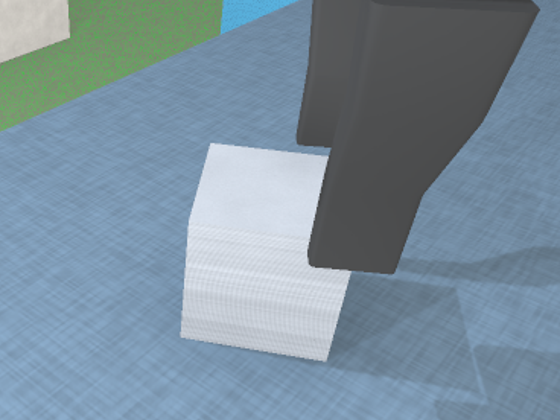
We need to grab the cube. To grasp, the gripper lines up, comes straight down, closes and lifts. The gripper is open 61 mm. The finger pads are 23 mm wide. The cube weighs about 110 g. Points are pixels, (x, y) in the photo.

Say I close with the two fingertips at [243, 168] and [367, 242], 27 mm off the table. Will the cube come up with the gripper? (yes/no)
no
